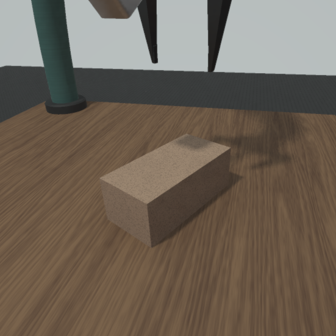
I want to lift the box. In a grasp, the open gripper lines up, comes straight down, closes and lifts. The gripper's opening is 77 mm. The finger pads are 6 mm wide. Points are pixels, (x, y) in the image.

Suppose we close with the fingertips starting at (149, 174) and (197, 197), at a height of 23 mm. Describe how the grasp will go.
It's held firmly, and lifts cleanly.
